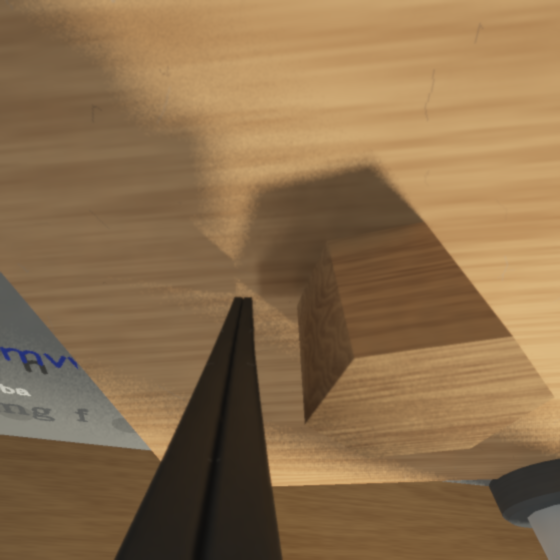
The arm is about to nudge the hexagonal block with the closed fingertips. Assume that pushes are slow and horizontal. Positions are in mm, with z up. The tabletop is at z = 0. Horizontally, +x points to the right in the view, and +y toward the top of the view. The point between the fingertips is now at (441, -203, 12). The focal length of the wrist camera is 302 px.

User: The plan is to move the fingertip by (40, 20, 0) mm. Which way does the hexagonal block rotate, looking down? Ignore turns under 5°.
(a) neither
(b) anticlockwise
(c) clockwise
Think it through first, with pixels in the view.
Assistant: The push goes from (244, 310) to (385, 260).
In the view, it goes mostly right.
The center of mass is at (395, 340). Projected to the push's height, it's at (386, 316).
The push's line passes above the center of mass.
Pushing right, above the center of mass, turns it clockwise.
Answer: c

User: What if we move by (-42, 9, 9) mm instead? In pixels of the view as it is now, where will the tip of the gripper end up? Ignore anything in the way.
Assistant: (87, 311)

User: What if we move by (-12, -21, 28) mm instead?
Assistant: (198, 430)
